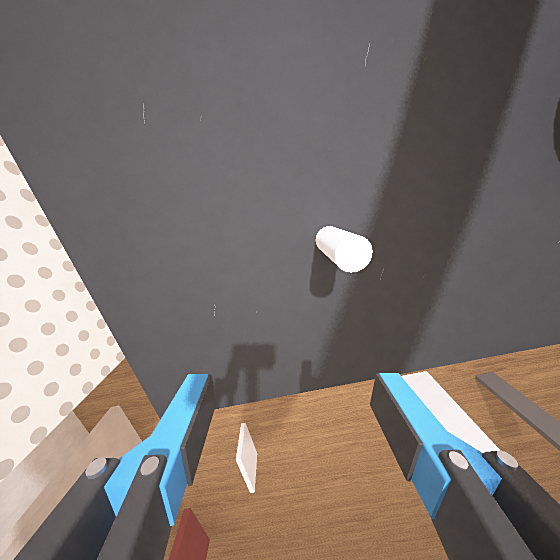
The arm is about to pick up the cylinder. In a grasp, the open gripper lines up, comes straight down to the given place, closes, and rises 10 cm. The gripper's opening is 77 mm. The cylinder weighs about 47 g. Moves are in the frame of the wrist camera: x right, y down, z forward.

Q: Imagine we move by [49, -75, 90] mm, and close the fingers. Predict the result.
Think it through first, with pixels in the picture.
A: Open fingertips: [299, 256] and [382, 257]
Their height above the table: 52 mm
Way in: clear.
The fingers overlap it by 29 mm from their tips.
Width at the pads: 28 mm
Once gripped, the pads press on it head-on.
Weight: about 47 g
Center of mass: [338, 245], 8 mm horizontally from the middle of where it's gripped
The pads can hold that.
Answer: It's held firmly, and lifts cleanly.
